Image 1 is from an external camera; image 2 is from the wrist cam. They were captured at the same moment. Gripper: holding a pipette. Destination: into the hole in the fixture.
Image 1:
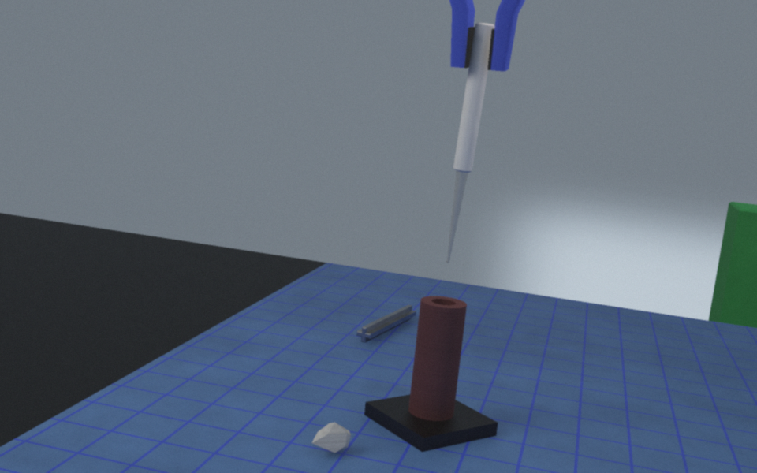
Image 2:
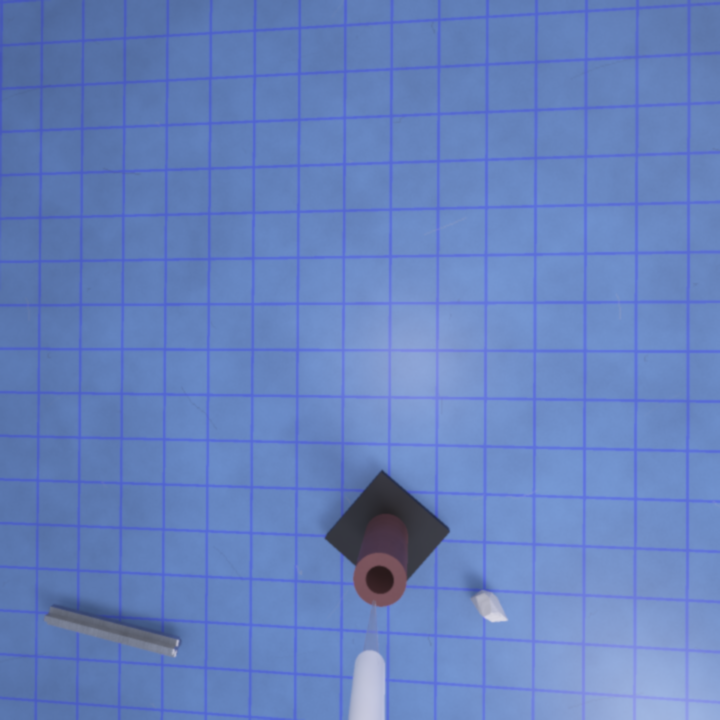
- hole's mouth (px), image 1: [443, 301]
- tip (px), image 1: [447, 262]
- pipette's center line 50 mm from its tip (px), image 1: [461, 176]
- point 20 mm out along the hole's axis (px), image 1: [447, 267]
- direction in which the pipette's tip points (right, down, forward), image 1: [-0.13, 0.96, 0.23]
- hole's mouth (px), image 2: [379, 579]
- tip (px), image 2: [374, 601]
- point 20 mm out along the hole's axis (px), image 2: [377, 598]
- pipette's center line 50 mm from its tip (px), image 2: [370, 660]
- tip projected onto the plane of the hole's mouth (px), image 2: [377, 580]
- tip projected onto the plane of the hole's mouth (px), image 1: [443, 301]
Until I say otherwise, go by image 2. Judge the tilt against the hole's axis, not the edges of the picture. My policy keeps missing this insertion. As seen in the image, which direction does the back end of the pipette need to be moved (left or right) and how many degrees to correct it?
Left, 2 degrees
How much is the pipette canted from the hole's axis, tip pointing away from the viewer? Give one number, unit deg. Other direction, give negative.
3
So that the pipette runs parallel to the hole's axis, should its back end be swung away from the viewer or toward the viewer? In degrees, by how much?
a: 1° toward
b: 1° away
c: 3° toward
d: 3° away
d
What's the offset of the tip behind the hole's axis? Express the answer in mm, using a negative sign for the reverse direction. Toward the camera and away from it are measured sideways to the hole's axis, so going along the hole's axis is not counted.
0.6
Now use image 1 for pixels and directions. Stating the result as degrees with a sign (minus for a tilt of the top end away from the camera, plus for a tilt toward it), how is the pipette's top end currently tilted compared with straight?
+3°
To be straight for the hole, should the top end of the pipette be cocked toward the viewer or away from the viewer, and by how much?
Away from the viewer, 3°
